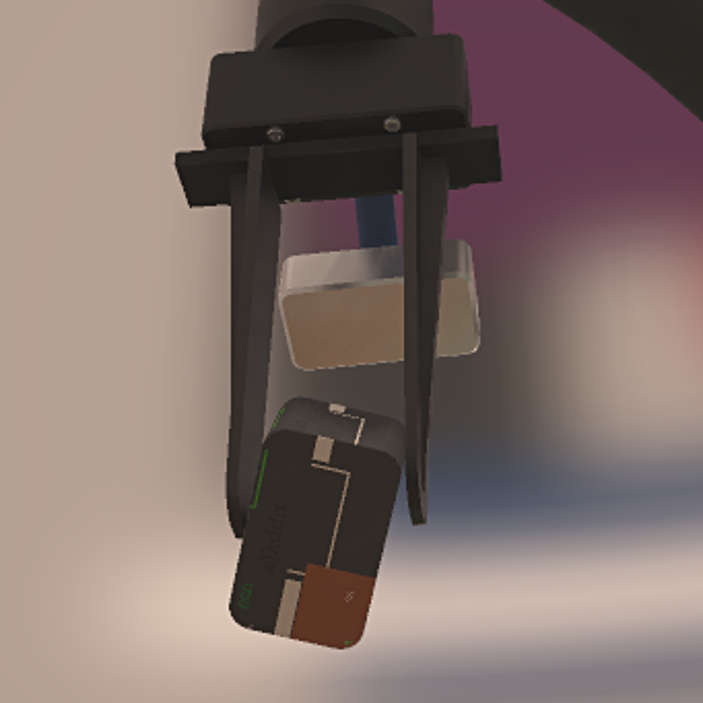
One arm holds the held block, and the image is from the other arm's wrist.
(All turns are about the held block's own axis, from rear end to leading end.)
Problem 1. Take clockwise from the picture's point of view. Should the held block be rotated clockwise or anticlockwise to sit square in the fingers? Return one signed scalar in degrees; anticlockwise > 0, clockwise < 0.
19
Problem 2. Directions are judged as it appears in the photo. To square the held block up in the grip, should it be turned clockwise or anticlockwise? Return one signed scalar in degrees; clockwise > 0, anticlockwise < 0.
-19
